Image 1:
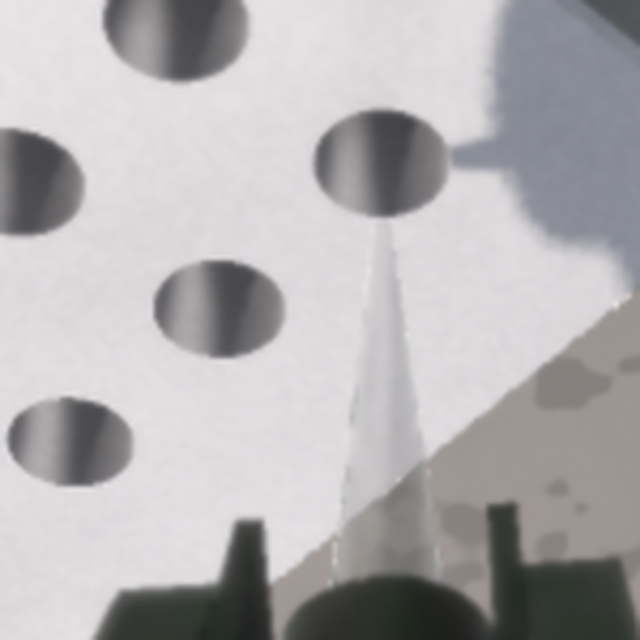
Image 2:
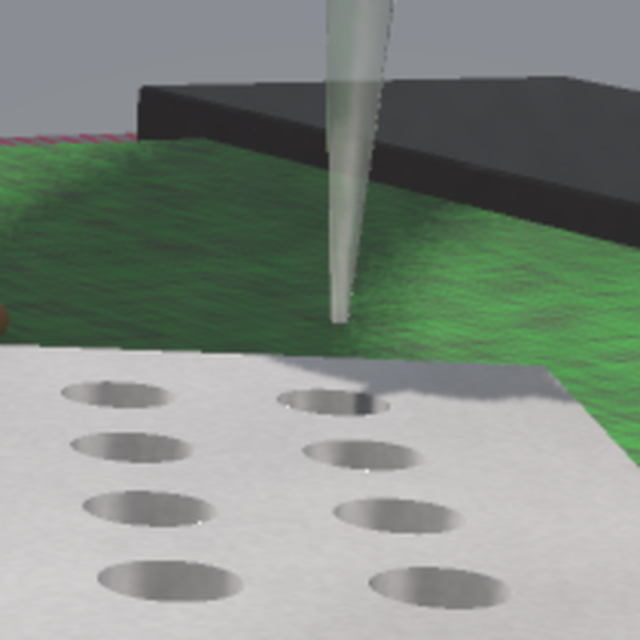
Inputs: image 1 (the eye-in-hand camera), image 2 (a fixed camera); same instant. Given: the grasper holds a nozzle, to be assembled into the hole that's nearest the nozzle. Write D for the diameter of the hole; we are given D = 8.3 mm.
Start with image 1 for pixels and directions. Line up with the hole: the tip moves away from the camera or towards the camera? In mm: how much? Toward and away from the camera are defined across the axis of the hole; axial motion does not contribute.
0.0 mm
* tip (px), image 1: (382, 226)
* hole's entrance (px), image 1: (382, 164)
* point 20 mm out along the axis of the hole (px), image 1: (385, 395)
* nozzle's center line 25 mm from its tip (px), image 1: (386, 543)
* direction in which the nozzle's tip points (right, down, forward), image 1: [-0.07, -0.66, 0.75]
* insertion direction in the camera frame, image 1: [-0.07, -0.66, 0.75]
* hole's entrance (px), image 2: (333, 402)
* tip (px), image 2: (338, 321)
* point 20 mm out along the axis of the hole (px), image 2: (352, 115)
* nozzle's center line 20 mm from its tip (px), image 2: (358, 28)
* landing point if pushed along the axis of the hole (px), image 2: (333, 402)
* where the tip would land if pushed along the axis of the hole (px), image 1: (382, 164)
